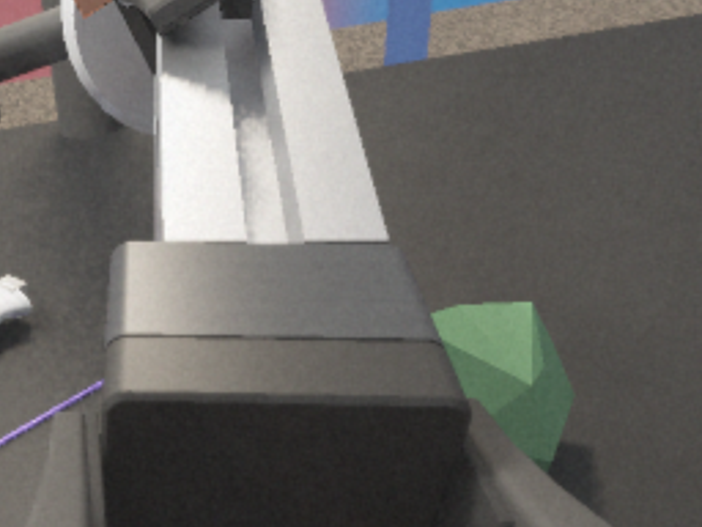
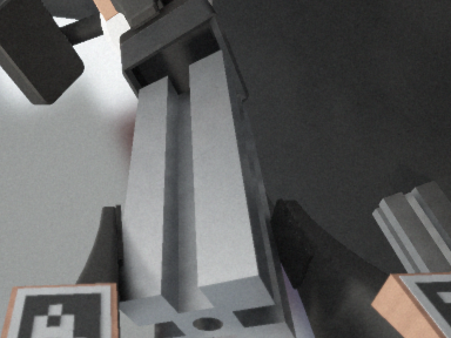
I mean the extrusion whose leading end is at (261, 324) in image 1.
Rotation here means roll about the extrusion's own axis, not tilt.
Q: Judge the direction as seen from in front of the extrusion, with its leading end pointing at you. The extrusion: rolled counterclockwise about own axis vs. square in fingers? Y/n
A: no
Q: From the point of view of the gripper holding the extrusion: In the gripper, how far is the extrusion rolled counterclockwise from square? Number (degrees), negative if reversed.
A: 30.0
